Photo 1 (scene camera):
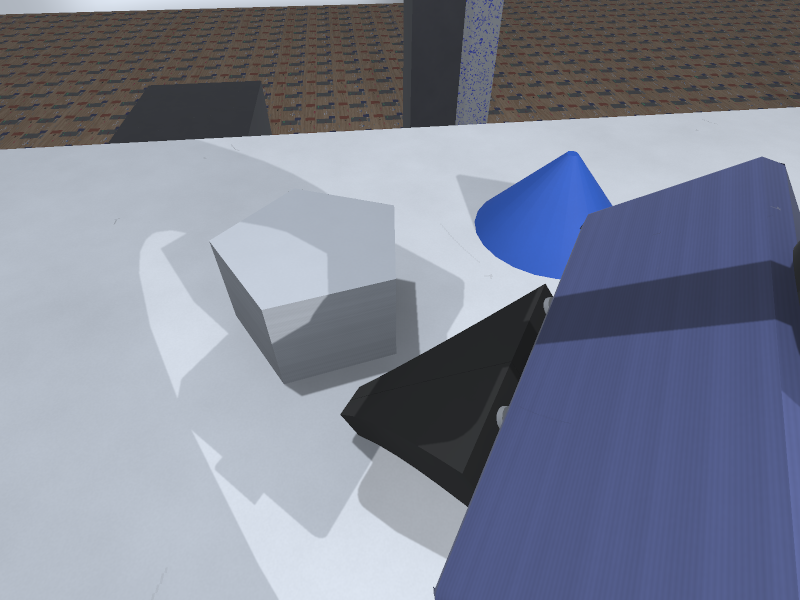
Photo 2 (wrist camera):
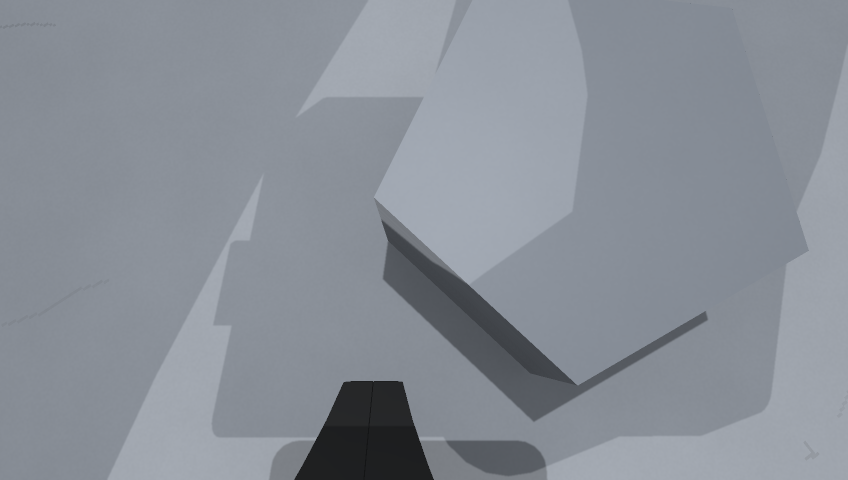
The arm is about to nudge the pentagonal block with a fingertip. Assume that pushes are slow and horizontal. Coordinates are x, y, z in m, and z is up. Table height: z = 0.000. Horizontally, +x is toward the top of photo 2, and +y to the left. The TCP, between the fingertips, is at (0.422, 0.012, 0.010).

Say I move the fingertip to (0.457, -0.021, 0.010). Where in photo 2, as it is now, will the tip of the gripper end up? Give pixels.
(521, 231)

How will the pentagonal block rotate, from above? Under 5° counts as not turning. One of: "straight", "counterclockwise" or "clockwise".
straight

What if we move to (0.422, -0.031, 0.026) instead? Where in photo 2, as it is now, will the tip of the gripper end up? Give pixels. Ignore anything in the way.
(597, 399)

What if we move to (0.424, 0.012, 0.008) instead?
(374, 385)
